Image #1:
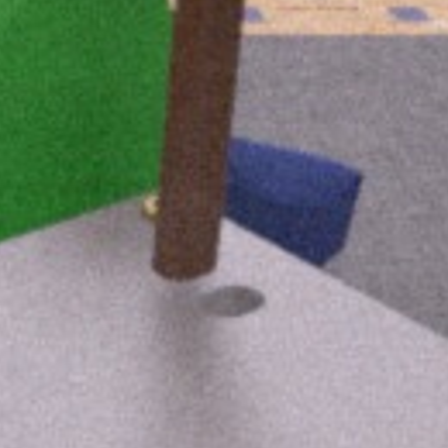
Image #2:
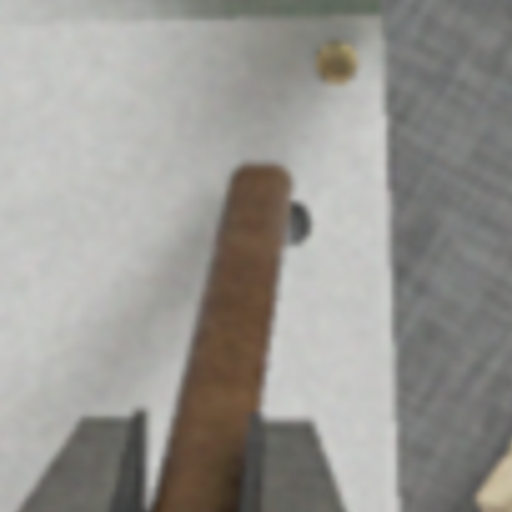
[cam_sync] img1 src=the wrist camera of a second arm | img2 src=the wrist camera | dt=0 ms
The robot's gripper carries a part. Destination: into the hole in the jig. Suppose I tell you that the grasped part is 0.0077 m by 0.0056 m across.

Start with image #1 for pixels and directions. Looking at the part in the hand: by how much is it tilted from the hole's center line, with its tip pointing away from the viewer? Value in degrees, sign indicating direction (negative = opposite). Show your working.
Tip at (184, 265)
20 mm back along its center line: (200, 101)
If it were straight, that would be at (198, 97)
The difference has a component of 4.0 px toward the viewer
At about 3.69 px/mm, that's 4.0 / 3.69 = 1.1 mm
Its back end leans asin(1.1 / 20) = 3° that way, so its tip points away from the viewer
Answer: 3
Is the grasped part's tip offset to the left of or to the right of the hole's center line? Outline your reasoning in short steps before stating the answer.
Tip at (184, 265), hole at (231, 301)
Gap along the axis ≈ 2.4 mm
Pushed straight in, it lands at (183, 284)
Its miss has a component of 49.9 px to the left
Scale that way ≈ 9.13 px/mm
Offset = 49.9 / 9.13 = 5.5 mm
Answer: Left
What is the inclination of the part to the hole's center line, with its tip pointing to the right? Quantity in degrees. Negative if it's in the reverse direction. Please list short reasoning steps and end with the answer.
Tip at (184, 265)
20 mm back along its center line: (200, 101)
If it were straight, that would be at (198, 97)
The difference has a component of 2.6 px to the right
At about 9.61 px/mm, that's 2.6 / 9.61 = 0.3 mm
Its back end leans asin(0.3 / 20) = 1° that way, so its tip points to the left
Answer: -1
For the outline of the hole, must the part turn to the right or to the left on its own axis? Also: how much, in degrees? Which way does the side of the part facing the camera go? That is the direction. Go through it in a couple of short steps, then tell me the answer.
Across its tip, its midline runs from (157, 275) to (211, 255)
Matched to the hole, that would run from (159, 275) to (209, 254)
So it's rolled about 3° to the left
Answer: 3° right
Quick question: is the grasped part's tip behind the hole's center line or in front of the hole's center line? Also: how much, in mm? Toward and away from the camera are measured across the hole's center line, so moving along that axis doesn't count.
2.7 mm behind
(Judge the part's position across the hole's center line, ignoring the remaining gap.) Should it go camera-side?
Yes.
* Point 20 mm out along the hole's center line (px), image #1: (248, 133)
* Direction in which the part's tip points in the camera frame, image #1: [-0.07, 0.87, 0.49]
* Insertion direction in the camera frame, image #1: [-0.06, 0.90, 0.44]
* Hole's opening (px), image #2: (279, 223)
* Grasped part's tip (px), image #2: (261, 185)
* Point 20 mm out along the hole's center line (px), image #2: (270, 307)
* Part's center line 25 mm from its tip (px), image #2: (239, 300)
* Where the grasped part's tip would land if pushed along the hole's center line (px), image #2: (262, 176)
